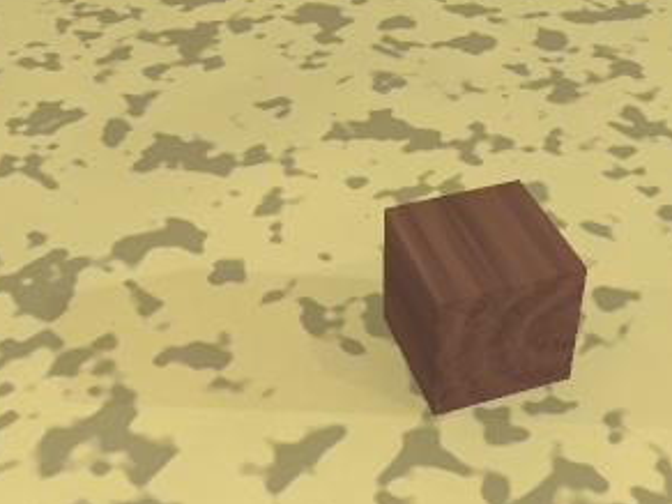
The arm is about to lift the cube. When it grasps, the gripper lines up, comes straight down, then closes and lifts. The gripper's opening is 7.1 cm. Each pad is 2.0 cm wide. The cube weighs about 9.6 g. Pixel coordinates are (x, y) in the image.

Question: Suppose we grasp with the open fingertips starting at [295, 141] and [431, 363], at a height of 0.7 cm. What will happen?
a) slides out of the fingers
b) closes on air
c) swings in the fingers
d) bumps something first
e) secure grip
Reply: d
